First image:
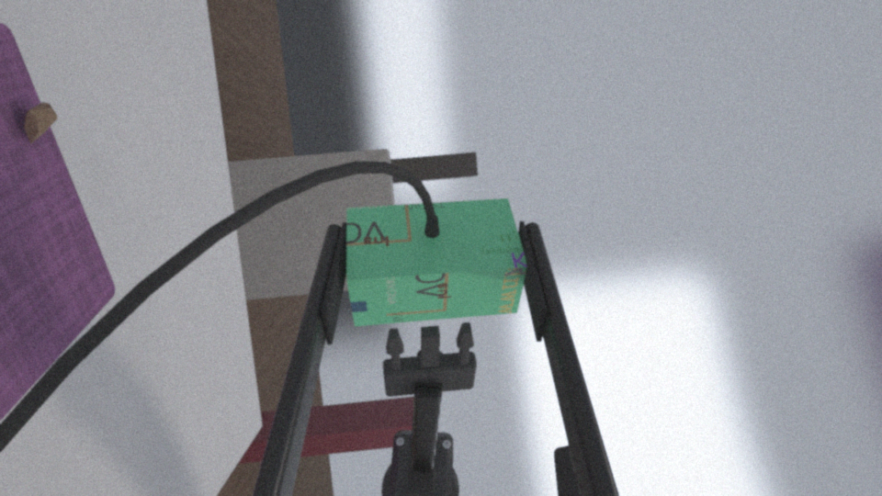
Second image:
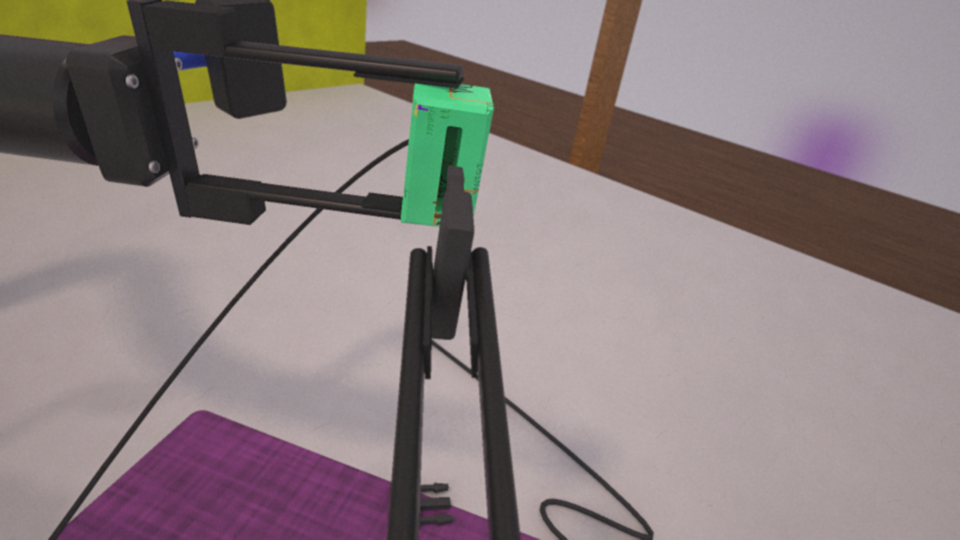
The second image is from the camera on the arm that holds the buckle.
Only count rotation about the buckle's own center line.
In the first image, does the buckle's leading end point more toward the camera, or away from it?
Toward
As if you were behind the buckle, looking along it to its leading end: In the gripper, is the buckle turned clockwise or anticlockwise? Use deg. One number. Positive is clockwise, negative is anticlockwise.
9
